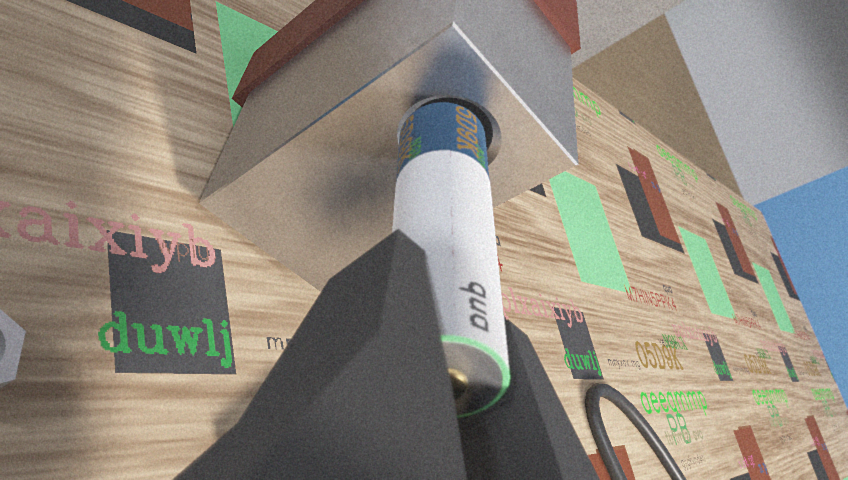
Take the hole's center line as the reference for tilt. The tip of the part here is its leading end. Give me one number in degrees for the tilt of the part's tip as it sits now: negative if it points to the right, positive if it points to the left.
+4°
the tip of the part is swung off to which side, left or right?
left
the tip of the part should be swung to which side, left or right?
right
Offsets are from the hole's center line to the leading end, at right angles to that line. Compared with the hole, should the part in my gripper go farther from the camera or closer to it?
It should go farther from the camera.
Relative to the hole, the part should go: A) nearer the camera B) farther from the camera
B
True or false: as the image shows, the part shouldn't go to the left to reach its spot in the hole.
True
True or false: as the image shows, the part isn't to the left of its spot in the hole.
False
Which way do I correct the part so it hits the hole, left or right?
right
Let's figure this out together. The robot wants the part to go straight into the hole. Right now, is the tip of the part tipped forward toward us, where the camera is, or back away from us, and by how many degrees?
Back away from us, 8 degrees.
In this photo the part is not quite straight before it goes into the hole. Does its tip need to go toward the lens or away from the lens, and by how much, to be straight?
Toward the lens, 8°
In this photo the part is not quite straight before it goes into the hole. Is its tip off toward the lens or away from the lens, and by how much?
Away from the lens, 8°
